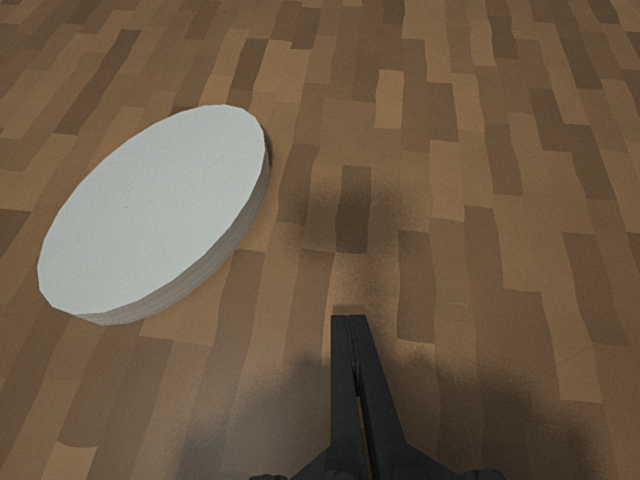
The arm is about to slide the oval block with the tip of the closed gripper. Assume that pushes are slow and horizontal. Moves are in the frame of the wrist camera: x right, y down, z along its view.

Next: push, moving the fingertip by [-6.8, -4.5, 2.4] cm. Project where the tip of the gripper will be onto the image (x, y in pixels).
[191, 213]

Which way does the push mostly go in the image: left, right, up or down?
left

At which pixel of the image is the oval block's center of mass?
[170, 202]

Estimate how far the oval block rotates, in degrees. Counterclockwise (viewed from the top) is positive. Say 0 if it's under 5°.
0

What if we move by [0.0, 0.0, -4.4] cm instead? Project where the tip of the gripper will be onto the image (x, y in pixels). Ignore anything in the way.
[362, 378]
